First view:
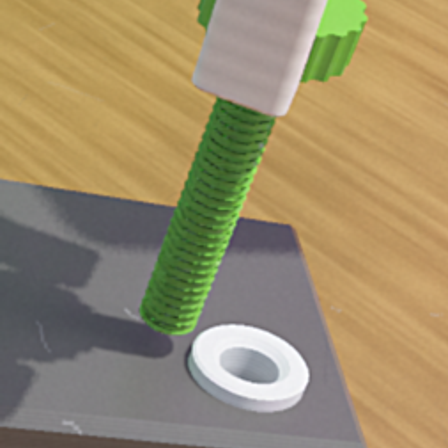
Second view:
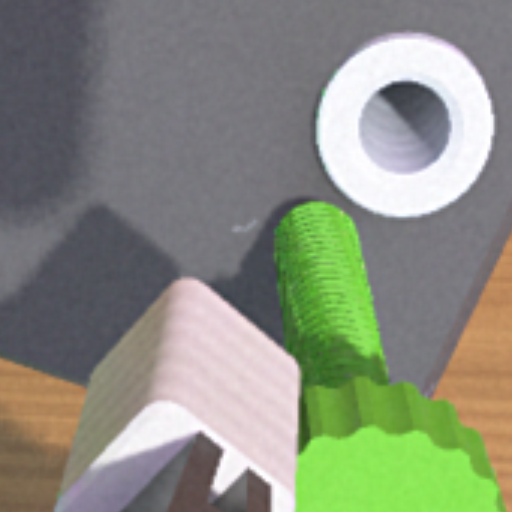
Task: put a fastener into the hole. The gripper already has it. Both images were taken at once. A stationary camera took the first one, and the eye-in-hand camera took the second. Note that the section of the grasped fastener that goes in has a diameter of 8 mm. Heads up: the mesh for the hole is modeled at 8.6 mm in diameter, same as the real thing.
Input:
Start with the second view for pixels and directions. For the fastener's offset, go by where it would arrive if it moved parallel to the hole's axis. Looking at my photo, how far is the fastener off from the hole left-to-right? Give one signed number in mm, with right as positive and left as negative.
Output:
-8.6 mm

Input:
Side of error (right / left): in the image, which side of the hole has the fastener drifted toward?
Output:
Left

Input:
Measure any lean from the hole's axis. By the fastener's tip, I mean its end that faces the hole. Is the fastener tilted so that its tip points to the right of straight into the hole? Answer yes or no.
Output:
no

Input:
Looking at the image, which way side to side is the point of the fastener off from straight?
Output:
Left

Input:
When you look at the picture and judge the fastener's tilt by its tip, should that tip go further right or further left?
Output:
The tip should go further right.

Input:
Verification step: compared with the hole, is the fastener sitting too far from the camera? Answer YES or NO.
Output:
YES

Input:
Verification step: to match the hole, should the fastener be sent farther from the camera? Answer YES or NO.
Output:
NO
